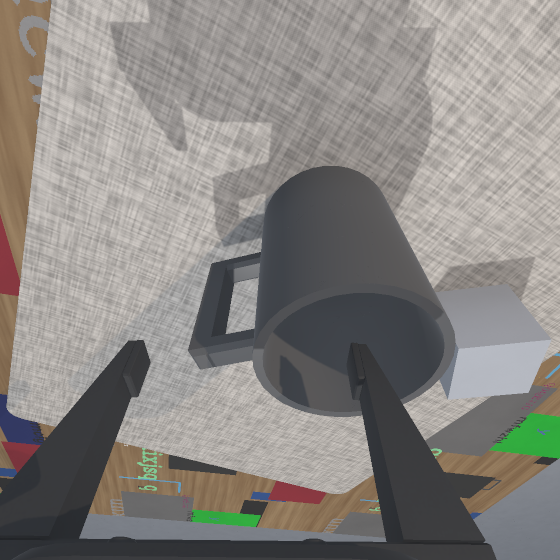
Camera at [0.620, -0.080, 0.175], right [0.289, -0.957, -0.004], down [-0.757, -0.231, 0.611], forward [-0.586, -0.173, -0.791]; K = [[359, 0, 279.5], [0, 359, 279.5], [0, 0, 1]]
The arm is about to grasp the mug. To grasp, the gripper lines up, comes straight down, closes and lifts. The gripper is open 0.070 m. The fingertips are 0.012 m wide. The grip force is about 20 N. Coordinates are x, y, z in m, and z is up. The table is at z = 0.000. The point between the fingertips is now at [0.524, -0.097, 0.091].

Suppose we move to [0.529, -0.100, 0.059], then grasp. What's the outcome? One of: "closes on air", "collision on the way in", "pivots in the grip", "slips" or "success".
success

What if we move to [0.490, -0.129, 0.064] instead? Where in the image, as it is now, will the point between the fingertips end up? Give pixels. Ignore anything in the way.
[300, 367]

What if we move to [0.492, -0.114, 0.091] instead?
[269, 410]
